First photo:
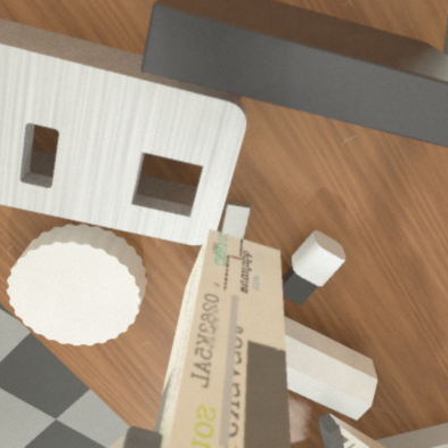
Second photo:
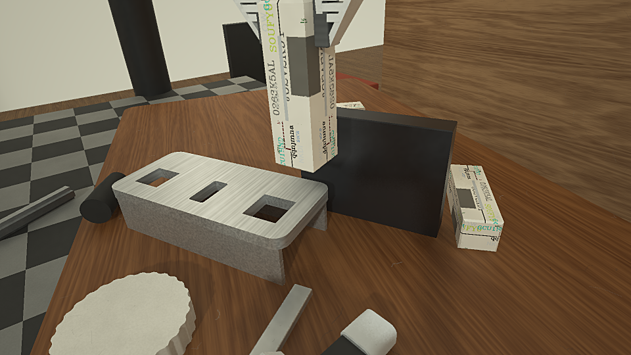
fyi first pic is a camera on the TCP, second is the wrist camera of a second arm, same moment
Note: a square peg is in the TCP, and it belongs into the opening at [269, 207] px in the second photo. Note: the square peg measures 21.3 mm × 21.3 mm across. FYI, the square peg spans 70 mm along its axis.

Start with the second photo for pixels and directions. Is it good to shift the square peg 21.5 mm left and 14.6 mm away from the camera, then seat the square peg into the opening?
Not yet. Twist the square peg 5° counterclockwise, as seen from its back end. Then make that move, and push it straight in.

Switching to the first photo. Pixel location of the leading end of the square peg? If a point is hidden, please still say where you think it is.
(232, 266)

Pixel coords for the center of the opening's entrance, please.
(166, 185)

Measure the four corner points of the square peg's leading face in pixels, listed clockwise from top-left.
(211, 230), (275, 250), (252, 300), (191, 282)

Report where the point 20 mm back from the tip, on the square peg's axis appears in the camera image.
(227, 320)

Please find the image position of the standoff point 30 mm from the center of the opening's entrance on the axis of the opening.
(147, 237)

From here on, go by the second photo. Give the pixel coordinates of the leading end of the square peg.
(307, 160)

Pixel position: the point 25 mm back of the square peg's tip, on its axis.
(303, 109)

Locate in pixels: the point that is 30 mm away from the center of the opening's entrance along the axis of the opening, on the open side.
(263, 159)

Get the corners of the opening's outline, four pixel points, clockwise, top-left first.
(242, 213), (264, 194), (296, 202), (275, 223)

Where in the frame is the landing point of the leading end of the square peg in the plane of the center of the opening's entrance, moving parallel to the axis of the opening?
(310, 219)

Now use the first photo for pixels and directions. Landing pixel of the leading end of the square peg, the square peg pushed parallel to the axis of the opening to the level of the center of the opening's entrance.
(237, 201)

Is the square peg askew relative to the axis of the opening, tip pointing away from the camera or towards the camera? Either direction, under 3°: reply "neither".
neither
